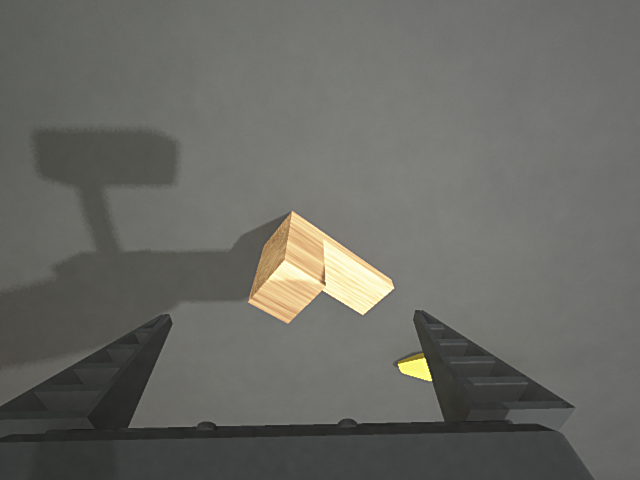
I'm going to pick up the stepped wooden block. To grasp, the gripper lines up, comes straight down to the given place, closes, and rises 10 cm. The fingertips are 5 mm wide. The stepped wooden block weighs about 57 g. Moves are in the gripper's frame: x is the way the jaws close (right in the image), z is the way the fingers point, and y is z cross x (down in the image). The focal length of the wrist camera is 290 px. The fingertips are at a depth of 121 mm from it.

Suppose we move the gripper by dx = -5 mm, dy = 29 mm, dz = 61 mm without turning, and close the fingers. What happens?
It's held firmly, and lifts cleanly.

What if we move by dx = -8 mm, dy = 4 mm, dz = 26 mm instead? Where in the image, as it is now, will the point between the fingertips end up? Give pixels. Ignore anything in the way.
(281, 285)

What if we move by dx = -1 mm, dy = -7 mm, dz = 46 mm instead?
(296, 244)

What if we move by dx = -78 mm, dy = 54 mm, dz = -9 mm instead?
(133, 415)

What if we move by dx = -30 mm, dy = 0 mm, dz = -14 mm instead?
(208, 346)

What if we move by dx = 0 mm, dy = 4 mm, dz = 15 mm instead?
(295, 298)

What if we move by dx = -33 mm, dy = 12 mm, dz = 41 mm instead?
(239, 279)

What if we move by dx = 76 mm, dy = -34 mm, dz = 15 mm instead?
(479, 226)

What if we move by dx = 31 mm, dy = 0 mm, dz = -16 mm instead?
(374, 346)
